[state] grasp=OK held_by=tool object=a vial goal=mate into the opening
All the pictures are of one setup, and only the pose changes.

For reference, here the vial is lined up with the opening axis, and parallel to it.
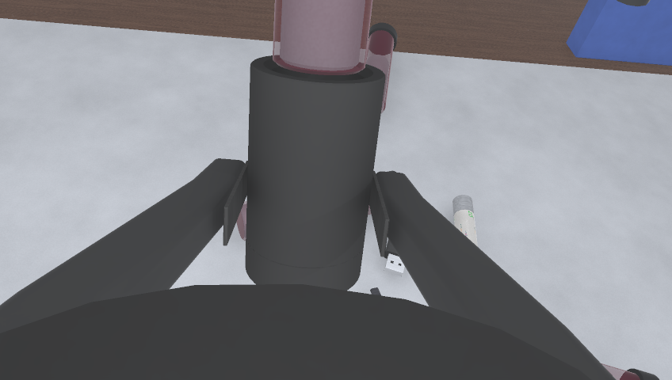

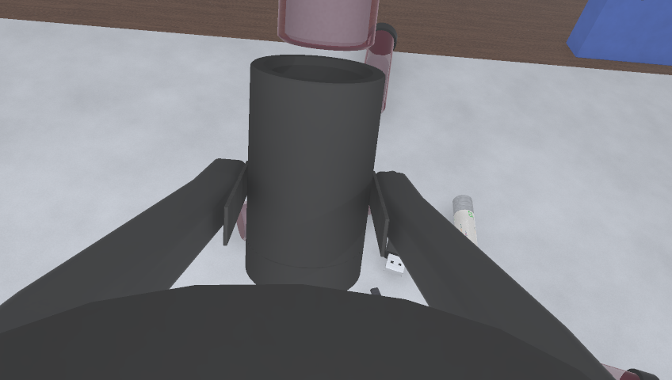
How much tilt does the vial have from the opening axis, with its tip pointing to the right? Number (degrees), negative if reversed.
0.0
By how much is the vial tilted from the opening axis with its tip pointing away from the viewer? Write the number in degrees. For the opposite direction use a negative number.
0.0
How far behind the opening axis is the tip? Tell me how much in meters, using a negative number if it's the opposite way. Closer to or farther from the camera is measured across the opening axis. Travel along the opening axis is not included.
-0.004
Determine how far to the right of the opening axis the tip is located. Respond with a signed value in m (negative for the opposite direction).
0.001
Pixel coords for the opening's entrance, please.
x=318, y=67
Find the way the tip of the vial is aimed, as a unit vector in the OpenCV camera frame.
[-0.09, 0.91, 0.41]

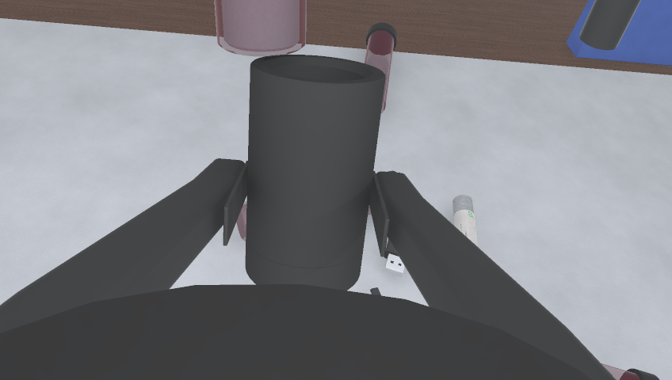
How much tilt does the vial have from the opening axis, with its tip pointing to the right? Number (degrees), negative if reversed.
3.3
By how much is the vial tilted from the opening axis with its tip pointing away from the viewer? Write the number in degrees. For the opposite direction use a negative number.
6.1
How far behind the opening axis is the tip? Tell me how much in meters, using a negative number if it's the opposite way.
0.012
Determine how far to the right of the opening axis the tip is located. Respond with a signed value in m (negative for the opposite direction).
-0.016
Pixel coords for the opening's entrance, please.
x=318, y=67
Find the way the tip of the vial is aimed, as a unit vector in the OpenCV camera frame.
[-0.04, 0.86, 0.51]
